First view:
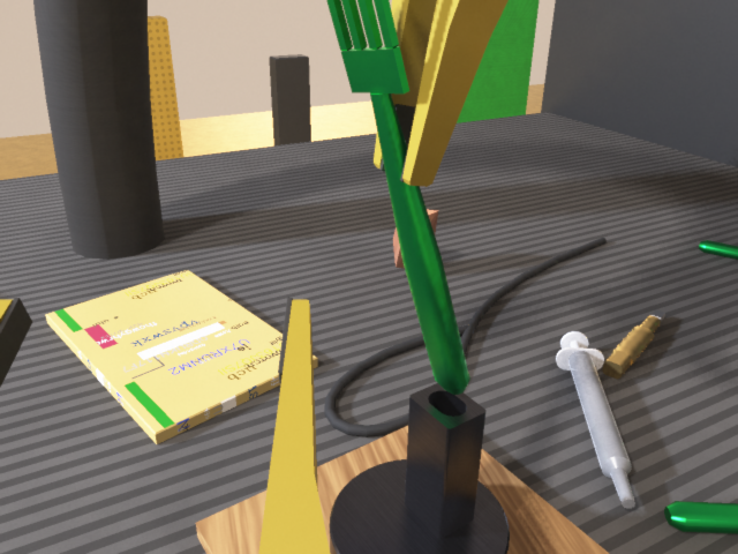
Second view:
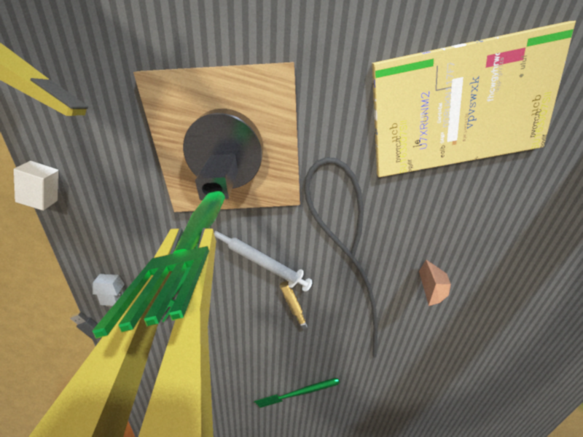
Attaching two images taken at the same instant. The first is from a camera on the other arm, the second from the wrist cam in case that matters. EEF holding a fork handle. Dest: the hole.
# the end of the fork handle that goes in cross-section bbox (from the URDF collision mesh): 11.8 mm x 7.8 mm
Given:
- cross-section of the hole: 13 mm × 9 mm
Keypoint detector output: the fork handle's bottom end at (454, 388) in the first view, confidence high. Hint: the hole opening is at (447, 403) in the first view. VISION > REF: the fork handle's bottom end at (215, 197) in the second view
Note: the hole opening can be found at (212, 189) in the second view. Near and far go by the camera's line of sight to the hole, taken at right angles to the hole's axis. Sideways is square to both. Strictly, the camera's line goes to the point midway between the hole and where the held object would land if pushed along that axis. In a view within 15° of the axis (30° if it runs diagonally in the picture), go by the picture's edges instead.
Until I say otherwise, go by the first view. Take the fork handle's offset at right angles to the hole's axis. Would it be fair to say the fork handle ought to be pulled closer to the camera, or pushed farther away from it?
pulled

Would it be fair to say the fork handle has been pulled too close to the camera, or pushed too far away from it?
pushed

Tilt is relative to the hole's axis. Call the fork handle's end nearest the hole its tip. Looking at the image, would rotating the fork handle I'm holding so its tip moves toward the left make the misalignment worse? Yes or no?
No

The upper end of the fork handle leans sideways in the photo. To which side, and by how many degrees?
Left, 14.7°

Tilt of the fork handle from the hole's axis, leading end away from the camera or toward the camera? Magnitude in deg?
away, 5.7 degrees

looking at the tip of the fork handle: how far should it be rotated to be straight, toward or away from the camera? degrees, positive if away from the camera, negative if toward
-5.7°

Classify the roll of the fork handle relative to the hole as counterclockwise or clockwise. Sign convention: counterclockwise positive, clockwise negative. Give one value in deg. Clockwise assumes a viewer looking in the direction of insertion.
7.0

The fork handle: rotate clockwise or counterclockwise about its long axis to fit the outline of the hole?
clockwise

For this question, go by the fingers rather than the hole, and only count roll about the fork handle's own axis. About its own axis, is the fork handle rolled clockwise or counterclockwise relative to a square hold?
counterclockwise
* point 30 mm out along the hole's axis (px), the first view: (454, 316)
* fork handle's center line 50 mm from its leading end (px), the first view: (418, 246)
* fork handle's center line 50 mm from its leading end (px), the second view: (202, 219)
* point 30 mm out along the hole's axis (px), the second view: (200, 213)
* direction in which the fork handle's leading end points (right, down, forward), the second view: [-0.12, -0.28, 0.95]
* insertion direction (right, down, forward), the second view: [-0.02, -0.51, 0.86]
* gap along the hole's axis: 2.5 mm
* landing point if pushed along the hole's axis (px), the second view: (216, 195)
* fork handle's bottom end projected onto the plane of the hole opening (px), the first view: (453, 394)
